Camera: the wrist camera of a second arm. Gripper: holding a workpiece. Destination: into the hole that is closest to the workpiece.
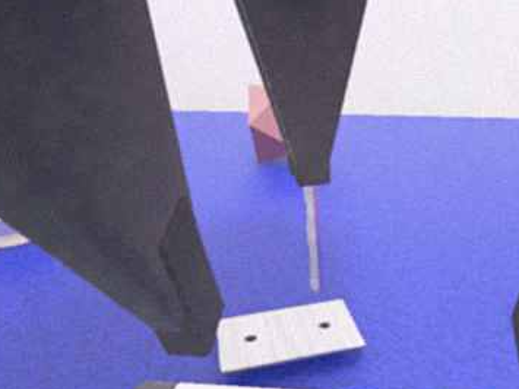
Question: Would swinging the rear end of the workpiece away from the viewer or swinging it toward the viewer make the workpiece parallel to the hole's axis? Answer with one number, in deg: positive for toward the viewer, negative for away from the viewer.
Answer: 1
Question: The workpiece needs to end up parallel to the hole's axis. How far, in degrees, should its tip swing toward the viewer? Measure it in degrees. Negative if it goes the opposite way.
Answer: -1
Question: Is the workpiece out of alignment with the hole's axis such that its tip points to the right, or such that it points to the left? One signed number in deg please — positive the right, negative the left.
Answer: 0
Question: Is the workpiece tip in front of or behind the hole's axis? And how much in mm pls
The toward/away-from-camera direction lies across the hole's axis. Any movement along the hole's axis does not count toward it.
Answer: in front, 2 mm
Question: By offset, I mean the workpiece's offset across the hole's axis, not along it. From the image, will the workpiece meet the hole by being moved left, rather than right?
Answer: No
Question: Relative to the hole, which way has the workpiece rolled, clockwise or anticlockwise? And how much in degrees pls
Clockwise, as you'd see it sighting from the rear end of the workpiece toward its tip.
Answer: Unclear from this view: probably between 24 degrees clockwise and 24 degrees anticlockwise. A closer look or another angle would help.
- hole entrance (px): (324, 325)
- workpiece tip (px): (317, 287)
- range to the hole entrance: 17.8 cm
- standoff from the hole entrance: 17 mm
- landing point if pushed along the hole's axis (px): (320, 328)
